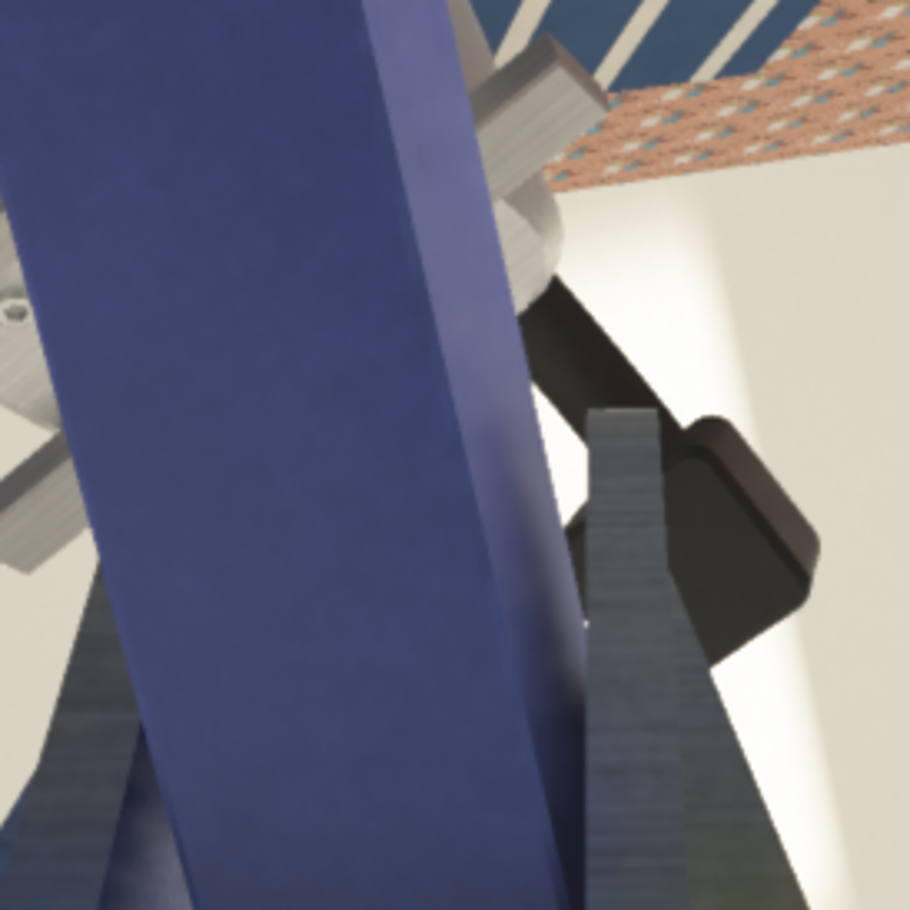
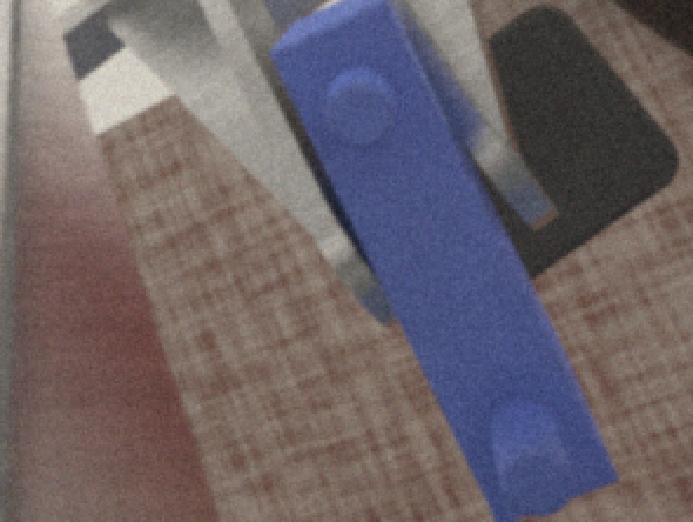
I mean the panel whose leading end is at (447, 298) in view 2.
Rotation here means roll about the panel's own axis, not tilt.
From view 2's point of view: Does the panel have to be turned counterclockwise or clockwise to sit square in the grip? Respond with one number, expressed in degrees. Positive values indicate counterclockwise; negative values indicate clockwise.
11

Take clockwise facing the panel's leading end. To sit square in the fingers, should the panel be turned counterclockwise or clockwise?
Counterclockwise
